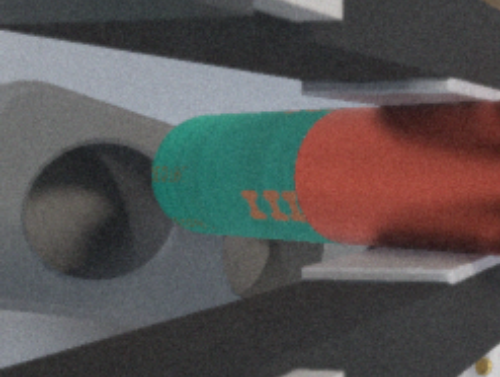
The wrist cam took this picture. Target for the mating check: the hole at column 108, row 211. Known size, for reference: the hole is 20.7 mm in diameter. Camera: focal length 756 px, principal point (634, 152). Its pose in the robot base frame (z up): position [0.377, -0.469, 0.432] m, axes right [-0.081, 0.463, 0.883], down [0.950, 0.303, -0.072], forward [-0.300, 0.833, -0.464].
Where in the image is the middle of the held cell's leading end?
(212, 173)

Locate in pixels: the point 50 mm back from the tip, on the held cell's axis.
(458, 177)

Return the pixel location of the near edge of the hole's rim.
(27, 212)

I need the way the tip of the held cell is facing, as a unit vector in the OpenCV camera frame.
[-0.87, 0.01, 0.49]

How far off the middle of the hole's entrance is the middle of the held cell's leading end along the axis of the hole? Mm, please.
11 mm

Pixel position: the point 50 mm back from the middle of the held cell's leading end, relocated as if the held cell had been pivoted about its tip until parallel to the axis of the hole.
(459, 169)

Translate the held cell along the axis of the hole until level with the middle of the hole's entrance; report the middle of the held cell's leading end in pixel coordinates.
(170, 174)

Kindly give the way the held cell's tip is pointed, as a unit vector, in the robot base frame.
[-0.07, 0.00, -1.00]

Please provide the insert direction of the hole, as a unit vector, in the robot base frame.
[-0.05, 0.01, -1.00]

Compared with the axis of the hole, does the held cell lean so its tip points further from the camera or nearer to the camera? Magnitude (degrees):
0 deg

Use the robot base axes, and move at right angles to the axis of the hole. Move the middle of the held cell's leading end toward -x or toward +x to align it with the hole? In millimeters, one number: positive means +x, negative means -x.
+8

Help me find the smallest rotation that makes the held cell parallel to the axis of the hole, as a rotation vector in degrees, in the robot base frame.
[0, -1, 0]

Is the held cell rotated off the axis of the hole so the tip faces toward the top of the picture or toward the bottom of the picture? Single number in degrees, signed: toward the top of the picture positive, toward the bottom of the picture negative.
+1

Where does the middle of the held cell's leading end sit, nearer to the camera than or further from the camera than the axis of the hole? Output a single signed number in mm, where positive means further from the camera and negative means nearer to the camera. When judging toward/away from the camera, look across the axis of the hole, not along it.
+9
